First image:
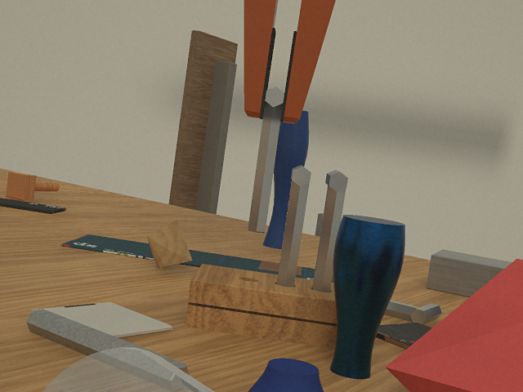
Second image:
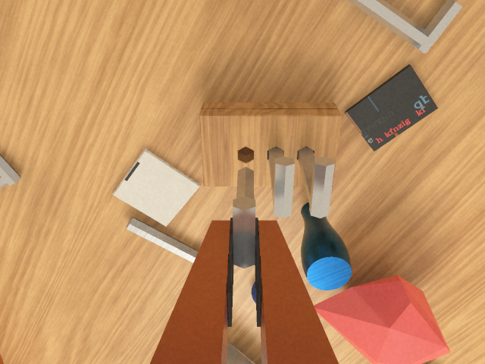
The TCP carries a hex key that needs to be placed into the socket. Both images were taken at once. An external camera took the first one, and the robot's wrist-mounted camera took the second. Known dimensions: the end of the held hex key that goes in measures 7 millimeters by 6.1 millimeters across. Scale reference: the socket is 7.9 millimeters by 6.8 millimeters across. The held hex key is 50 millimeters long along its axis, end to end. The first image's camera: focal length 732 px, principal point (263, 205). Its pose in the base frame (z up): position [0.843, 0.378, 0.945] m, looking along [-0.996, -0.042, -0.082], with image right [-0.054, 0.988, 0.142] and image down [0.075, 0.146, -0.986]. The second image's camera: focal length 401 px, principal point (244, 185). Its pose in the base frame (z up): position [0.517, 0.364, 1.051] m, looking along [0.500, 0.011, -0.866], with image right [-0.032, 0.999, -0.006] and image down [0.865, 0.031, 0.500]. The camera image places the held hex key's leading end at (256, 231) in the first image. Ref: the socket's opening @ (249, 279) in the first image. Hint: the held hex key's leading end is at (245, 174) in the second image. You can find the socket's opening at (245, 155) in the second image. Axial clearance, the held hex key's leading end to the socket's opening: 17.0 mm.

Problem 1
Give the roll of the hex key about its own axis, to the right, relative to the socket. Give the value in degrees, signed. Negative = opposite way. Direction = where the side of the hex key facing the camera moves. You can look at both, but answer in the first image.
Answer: 0.0
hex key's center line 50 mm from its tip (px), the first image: (276, 87)
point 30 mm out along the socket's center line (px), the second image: (245, 191)
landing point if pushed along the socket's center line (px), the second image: (245, 155)
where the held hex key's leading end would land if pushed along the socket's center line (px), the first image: (249, 279)
